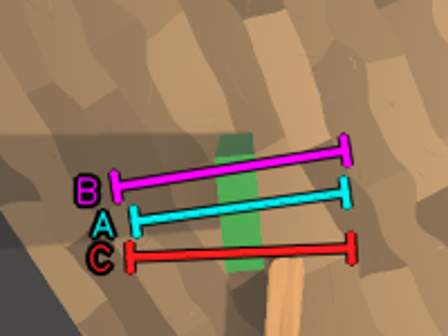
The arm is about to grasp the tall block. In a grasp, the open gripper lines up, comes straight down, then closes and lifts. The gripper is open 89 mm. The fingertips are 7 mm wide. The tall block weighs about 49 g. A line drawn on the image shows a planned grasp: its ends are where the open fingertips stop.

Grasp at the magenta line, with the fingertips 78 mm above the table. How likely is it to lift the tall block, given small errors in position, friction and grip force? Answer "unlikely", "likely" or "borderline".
unlikely
